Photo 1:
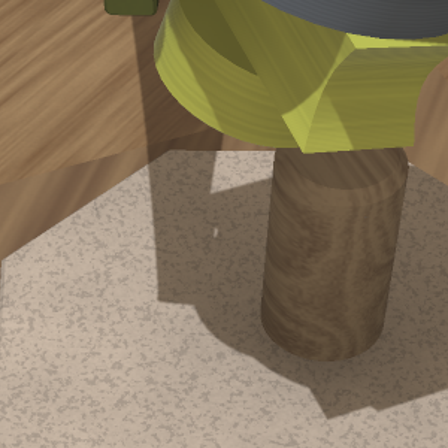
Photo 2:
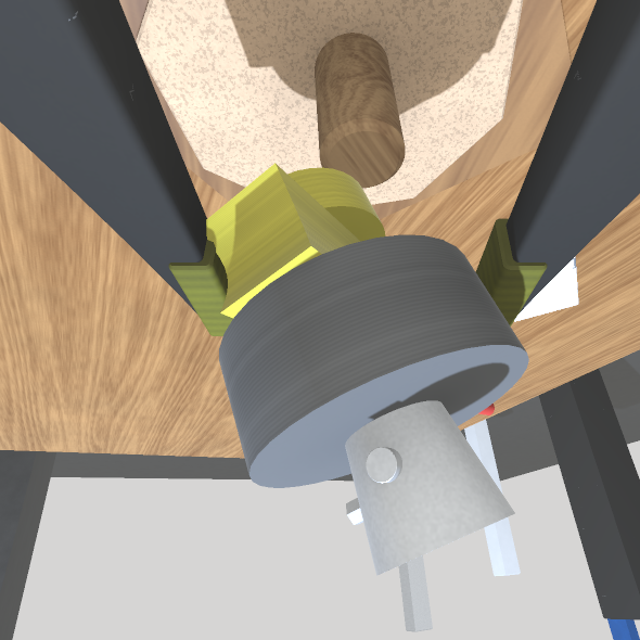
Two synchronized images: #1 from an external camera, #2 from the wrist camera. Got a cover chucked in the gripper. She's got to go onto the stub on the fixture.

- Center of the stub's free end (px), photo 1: (342, 152)
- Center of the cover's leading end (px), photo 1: (250, 76)
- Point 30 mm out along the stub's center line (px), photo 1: (361, 1)
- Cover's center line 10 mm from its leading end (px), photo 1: (272, 28)
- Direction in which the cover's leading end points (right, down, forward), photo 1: [-0.29, 0.62, 0.73]
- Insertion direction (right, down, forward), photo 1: [-0.01, 0.67, 0.75]
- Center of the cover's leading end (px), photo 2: (304, 222)
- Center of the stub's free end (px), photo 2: (363, 161)
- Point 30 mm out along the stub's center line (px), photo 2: (375, 254)
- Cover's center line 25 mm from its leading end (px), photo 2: (339, 302)
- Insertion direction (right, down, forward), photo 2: [-0.08, -0.87, 0.48]
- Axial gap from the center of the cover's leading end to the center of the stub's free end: 16.4 mm
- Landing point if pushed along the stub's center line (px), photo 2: (303, 174)
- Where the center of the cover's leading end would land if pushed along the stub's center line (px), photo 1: (245, 155)

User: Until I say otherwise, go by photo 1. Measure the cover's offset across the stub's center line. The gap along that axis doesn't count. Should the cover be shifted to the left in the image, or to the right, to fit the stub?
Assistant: It should be shifted to the right.

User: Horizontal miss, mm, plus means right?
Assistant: -15.9 mm

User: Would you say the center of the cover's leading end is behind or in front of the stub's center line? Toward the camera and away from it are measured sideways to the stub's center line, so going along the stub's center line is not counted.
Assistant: In front

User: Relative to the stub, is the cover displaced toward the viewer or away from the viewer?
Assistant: Toward the viewer

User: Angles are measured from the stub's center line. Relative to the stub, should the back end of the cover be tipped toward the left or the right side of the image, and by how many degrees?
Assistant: Toward the left side, 17 degrees

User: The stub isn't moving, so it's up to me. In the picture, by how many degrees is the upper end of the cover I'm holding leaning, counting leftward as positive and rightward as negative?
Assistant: -17°
